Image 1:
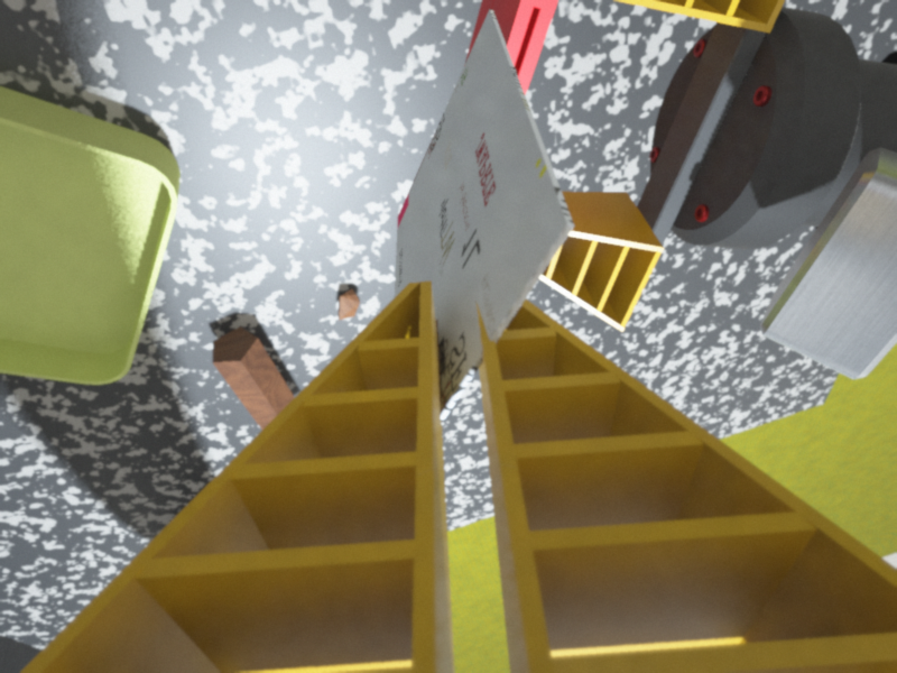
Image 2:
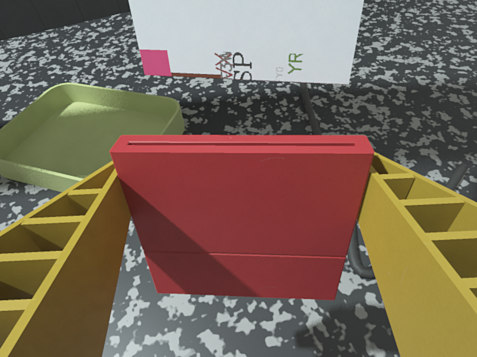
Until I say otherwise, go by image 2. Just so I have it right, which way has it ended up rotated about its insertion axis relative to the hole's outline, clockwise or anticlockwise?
Clockwise
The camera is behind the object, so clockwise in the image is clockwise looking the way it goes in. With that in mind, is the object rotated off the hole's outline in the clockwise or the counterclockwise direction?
It's rotated off in the clockwise direction.
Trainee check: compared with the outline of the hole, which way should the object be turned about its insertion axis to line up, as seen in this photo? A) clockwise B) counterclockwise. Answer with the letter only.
B
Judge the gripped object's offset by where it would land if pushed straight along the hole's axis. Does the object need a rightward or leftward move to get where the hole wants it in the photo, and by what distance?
Leftward, 1.0 mm
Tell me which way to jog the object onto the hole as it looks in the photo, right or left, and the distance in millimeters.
Left, 1.0 millimeters
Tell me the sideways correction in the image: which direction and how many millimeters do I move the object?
Left, 1.0 mm
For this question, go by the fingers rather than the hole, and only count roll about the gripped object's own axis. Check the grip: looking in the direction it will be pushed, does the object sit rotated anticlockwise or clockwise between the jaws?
It sits rotated clockwise between the jaws.
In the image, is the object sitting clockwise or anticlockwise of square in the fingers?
clockwise
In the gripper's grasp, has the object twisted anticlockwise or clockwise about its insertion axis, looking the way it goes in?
Clockwise
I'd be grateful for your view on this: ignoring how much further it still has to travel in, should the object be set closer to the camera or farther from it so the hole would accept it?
closer
